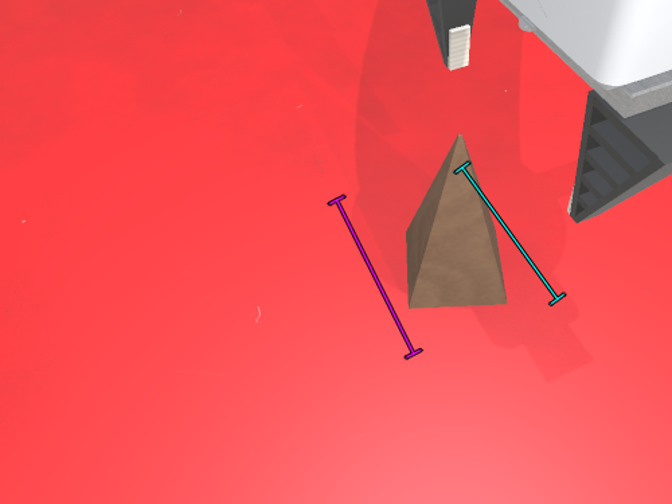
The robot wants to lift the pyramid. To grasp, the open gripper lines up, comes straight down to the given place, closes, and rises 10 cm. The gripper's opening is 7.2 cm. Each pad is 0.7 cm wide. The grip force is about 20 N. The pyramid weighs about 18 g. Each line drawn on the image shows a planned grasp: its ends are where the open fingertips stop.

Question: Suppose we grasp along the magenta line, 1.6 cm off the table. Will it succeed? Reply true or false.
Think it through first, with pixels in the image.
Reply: Open fingertips: [336, 200] and [413, 353]
Way in: clear.
Between the pads: nothing. They close 1.1 cm to the side of it.
Answer: false
